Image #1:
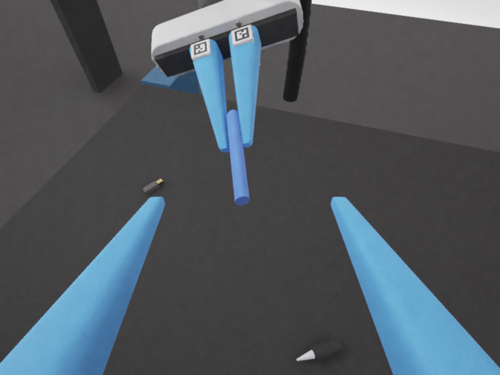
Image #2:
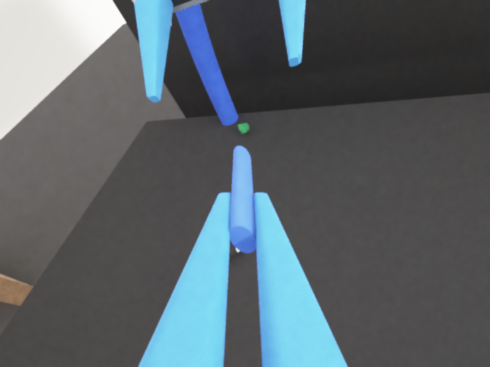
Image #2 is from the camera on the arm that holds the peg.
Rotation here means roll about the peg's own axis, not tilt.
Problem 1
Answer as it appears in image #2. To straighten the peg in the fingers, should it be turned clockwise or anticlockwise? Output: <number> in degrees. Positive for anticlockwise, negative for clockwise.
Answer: -20.7
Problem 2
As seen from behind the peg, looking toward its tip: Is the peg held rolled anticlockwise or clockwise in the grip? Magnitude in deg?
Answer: 20.7° anticlockwise
